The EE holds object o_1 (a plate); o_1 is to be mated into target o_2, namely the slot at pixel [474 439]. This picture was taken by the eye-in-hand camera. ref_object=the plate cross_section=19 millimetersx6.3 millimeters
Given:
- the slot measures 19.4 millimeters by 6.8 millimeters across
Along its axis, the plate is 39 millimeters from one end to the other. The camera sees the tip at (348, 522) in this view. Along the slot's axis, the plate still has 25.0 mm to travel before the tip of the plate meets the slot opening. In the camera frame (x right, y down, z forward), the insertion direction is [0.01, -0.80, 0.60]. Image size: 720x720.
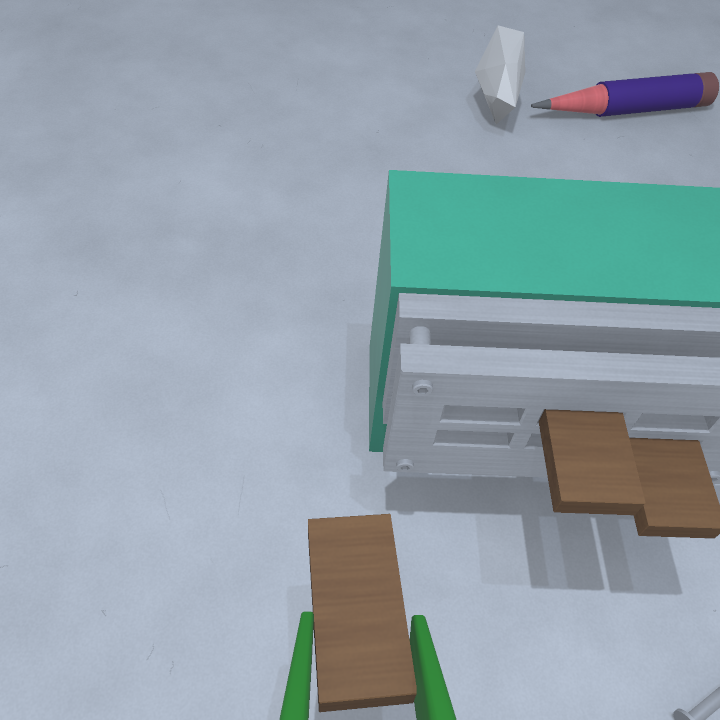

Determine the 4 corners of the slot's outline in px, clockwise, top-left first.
(438, 430), (514, 433), (508, 447), (435, 444)
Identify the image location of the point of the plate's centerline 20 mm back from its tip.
(357, 607)
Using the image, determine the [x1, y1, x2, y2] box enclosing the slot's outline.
[435, 430, 514, 447]
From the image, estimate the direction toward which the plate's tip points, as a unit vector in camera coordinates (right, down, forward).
[-0.10, -0.75, 0.66]
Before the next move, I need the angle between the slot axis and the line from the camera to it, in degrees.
60
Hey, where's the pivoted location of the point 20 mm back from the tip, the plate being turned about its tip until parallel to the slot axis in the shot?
(346, 610)
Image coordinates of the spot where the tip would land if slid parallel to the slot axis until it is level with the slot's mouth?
(350, 429)
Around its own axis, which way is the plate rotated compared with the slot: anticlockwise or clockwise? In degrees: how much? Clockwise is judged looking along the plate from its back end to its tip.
0 degrees
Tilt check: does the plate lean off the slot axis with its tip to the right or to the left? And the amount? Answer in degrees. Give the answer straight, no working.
7 degrees left
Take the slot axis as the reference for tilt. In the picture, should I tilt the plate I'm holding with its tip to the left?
No
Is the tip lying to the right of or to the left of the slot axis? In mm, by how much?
31.3 mm left
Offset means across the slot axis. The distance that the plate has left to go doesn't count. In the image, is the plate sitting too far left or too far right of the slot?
Left
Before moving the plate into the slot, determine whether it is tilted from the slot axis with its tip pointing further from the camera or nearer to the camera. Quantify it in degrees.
4 degrees further
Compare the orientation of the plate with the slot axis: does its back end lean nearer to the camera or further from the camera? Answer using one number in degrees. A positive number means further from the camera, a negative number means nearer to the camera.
-4
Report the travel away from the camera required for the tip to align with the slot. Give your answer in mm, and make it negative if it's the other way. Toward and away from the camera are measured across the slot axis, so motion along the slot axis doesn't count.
6.6
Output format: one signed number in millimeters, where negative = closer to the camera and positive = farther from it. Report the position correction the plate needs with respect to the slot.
6.6
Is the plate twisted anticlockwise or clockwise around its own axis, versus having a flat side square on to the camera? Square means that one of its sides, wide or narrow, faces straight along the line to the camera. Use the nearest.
Clockwise
